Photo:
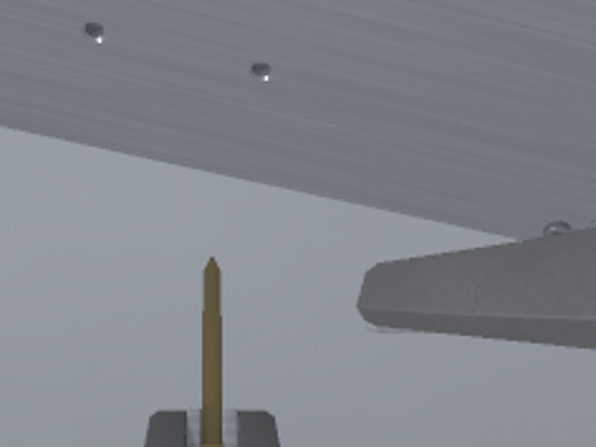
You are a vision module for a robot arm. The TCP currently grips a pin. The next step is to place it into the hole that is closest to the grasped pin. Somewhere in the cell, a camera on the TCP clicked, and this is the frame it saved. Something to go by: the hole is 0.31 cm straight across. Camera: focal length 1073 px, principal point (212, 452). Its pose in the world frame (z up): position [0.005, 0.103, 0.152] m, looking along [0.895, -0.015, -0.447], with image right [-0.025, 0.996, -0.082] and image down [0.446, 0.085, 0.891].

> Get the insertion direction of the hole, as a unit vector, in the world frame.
[0.00, 0.00, -1.00]
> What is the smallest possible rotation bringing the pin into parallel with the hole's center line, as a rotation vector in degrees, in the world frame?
[4, 16, 0]
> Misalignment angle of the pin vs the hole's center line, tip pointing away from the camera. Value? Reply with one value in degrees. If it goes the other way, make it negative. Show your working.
If it were straight, the pin would be seen about 53° from end-on
It's seen about 37° from end-on
Its back end leans 53 - 37 = 16° towards the camera, so its tip points away from the camera
Final answer: 16
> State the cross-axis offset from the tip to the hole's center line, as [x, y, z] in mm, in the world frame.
[2.4, 5.0, 0.0]
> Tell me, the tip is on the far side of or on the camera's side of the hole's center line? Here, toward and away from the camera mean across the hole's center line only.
Camera's side
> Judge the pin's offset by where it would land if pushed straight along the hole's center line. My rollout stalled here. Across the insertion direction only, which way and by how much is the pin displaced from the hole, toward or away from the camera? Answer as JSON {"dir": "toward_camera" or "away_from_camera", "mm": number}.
{"dir": "toward_camera", "mm": 2.3}
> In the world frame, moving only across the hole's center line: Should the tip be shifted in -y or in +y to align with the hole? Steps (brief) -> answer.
Move right ≈ 5.0 mm, along [0.02, 1.00, 0.00]
Move away from the camera ≈ 2.3 mm, along [1.00, -0.02, 0.00]
y: 5.0 × 1.0 + 2.3 × -0.02 = 5.0 mm
Final answer: +y
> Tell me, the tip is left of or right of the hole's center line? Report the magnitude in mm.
Left, 5.0 mm
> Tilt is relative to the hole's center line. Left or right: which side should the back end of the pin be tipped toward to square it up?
Left
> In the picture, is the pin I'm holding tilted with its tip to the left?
Yes
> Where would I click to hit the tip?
(212, 257)
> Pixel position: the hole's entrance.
(261, 71)
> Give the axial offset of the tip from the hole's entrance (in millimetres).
40.5 mm
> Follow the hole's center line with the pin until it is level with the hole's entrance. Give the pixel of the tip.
(232, 58)
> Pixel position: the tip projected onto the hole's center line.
(244, 269)
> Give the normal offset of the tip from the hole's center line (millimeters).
5.5 mm
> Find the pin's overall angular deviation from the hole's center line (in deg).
17°
